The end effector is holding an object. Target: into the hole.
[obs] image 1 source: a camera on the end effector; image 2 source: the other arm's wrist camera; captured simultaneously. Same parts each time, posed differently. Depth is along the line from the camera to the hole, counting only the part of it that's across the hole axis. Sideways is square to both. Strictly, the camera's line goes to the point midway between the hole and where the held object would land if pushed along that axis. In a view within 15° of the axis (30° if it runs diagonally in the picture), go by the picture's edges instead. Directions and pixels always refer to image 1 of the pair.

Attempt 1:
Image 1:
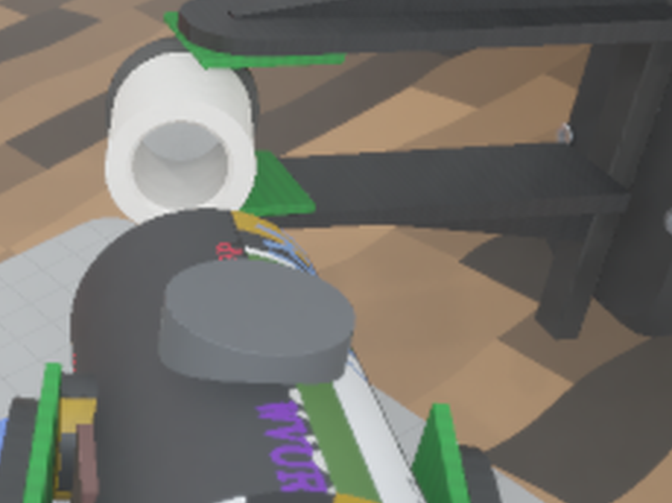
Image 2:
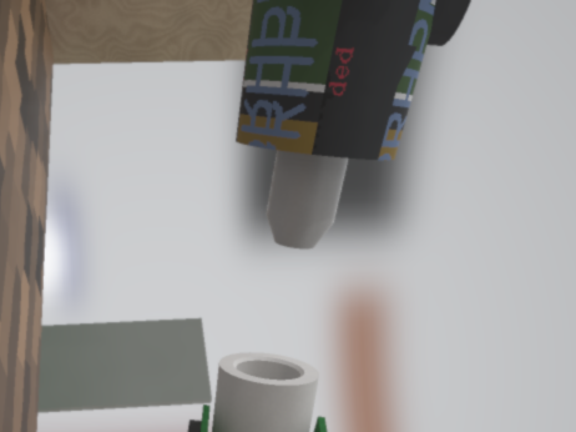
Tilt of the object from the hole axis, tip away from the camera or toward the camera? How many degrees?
Away, 1.4°

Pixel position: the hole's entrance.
(179, 169)

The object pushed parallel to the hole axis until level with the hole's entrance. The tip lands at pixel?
(179, 158)

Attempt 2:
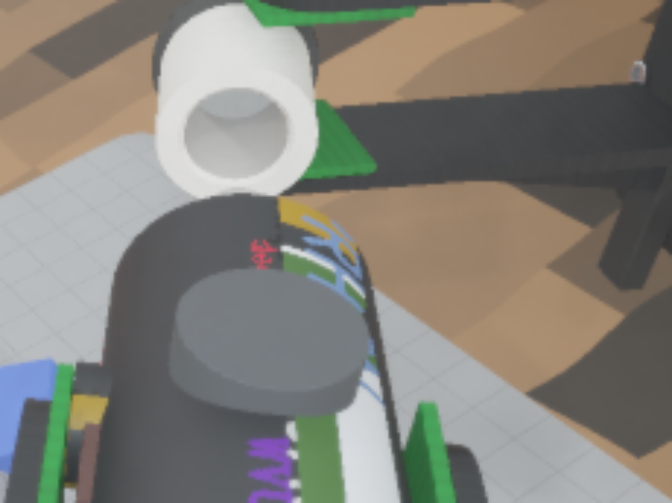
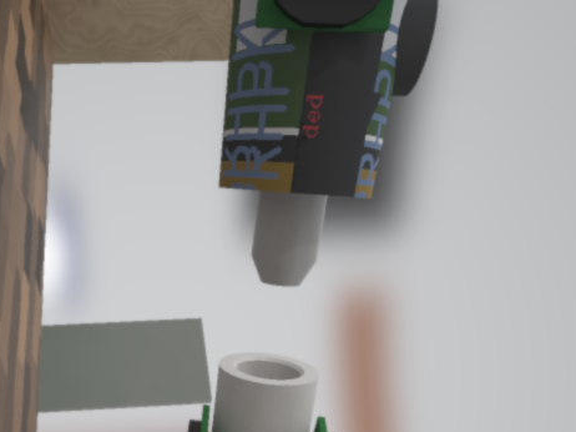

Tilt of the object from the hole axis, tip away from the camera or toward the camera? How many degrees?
0.0°

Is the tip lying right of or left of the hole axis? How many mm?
0 mm

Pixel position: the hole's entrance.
(235, 138)

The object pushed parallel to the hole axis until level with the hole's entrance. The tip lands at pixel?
(235, 138)

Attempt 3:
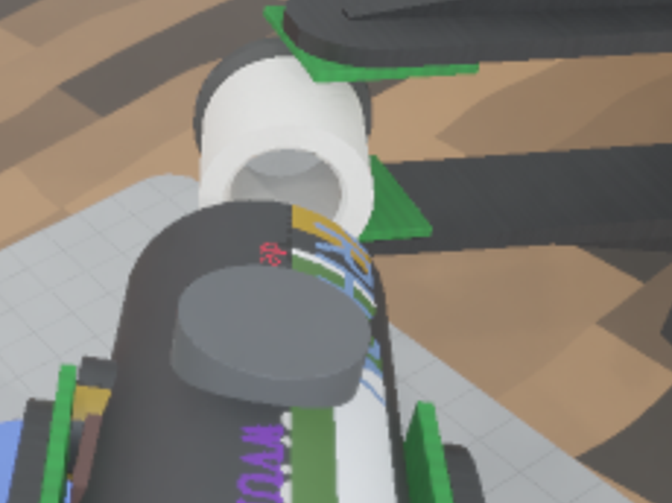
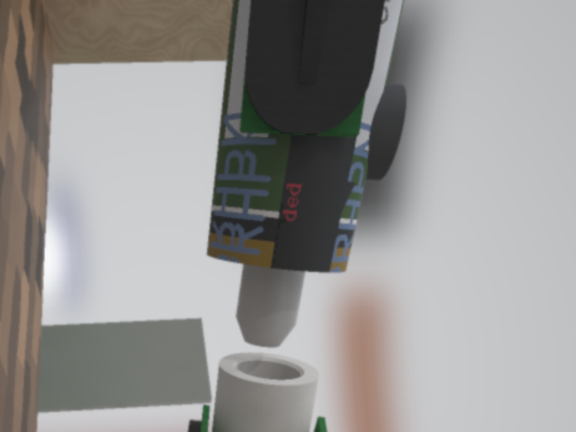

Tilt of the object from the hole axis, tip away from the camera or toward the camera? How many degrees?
Away, 1.9°

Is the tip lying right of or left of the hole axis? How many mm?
Left, 4 mm

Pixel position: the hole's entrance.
(284, 200)

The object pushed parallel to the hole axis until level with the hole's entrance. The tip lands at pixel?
(256, 209)

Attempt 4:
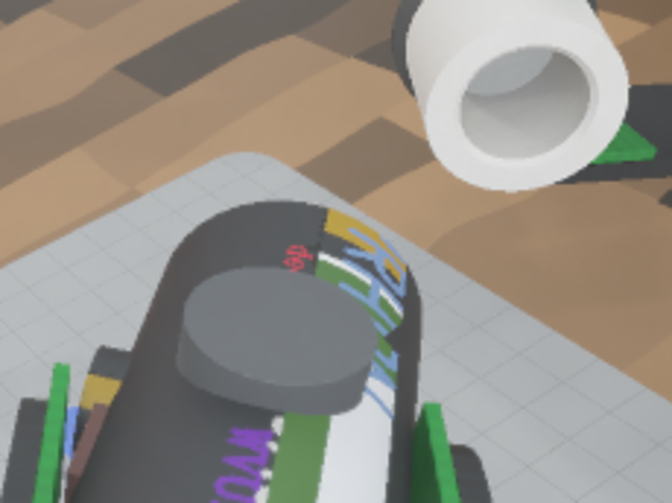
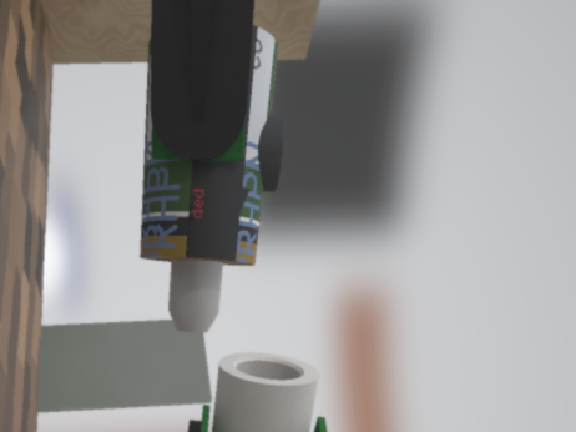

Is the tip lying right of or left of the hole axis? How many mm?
Left, 29 mm

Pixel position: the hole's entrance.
(525, 108)

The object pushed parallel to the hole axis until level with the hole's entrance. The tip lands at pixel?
(306, 226)
